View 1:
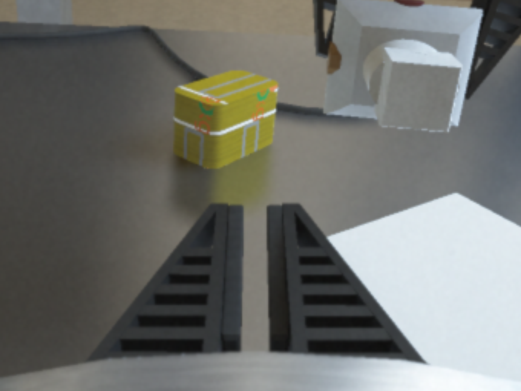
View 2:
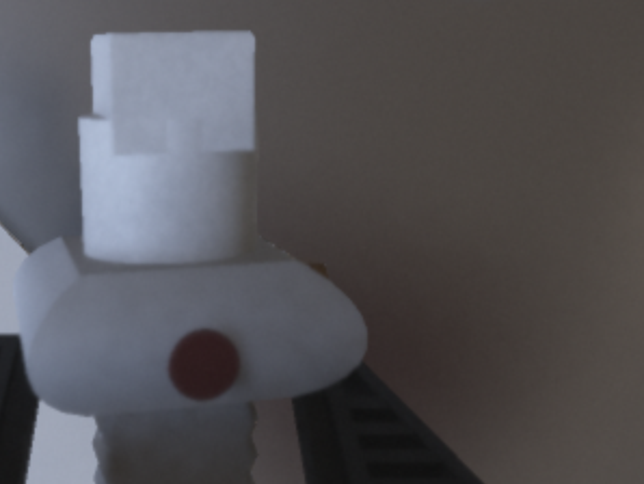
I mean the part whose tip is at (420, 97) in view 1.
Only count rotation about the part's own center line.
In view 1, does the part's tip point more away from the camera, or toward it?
toward
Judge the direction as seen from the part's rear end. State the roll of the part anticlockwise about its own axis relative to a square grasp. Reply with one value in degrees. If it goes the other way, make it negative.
-12.0
